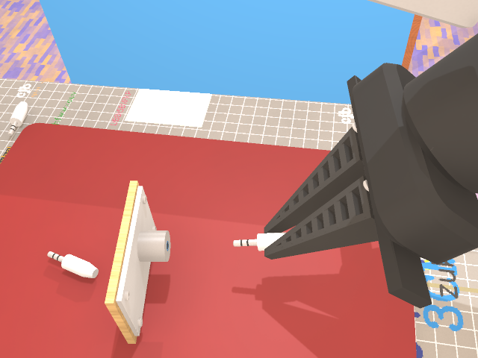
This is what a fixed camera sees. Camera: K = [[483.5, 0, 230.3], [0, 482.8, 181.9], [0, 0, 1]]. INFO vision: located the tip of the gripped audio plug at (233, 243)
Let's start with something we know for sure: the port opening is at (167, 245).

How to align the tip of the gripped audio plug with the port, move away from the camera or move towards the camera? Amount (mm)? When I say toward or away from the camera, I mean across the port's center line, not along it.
Hard to tell from this view: somewhere between 3.0 mm towards and 10.0 mm away. A closer look or another angle would help.
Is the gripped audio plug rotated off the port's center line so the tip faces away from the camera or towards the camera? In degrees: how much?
Unclear from this view: somewhere between 13° towards and 17° away. I'd look again from closer, or from another side.
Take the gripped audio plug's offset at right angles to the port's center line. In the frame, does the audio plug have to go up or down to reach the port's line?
It has to go down in the frame.
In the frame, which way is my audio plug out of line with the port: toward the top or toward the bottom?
top
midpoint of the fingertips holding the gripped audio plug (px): (267, 243)
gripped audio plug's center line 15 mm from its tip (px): (260, 242)
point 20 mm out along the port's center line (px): (203, 245)
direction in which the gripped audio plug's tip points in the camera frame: [-0.97, 0.07, 0.22]
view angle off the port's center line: 79°
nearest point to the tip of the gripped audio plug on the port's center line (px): (233, 245)
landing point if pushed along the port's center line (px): (166, 244)
